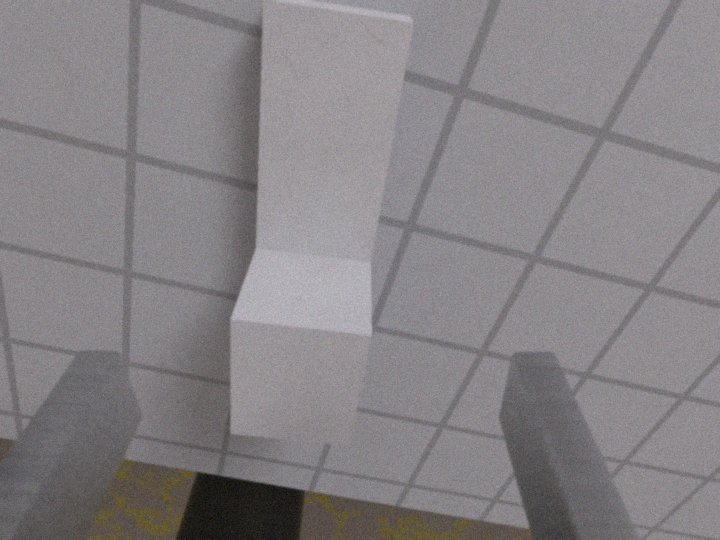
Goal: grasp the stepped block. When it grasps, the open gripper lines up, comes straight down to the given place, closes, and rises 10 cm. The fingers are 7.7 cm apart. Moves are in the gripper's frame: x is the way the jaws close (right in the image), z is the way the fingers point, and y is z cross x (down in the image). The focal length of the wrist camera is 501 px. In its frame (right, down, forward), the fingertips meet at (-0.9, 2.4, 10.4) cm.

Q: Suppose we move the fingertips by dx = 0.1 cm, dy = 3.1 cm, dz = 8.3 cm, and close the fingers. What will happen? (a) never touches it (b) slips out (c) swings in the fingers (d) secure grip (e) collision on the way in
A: d

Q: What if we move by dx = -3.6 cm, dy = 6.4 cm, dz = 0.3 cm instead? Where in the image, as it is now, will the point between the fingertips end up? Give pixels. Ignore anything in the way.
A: (203, 536)

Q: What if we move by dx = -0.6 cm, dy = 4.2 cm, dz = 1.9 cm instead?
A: (312, 439)

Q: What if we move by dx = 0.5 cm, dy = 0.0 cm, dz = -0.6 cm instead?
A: (340, 407)

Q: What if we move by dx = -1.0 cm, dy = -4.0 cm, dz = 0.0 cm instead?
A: (247, 212)
